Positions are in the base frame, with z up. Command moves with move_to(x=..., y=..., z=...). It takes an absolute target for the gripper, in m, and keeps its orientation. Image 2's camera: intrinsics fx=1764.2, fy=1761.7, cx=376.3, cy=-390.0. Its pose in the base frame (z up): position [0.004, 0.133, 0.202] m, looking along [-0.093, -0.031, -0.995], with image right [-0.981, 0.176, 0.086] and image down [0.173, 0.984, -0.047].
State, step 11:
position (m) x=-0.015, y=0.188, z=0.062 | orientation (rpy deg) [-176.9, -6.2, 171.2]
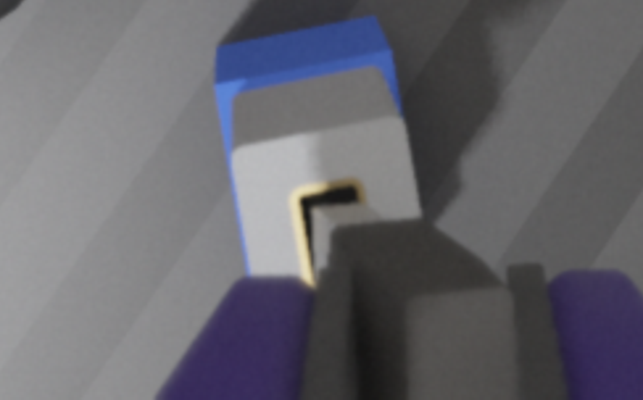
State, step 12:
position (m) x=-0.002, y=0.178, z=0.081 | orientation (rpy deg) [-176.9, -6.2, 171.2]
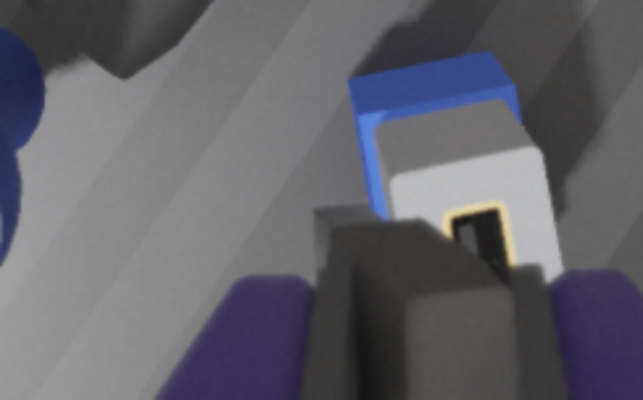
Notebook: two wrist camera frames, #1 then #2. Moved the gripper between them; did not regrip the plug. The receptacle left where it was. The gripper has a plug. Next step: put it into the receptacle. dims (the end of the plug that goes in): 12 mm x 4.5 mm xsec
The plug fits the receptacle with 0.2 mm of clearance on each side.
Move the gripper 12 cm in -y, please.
move_to(x=-0.002, y=0.058, z=0.081)

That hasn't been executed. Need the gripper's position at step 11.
x=-0.015, y=0.188, z=0.062
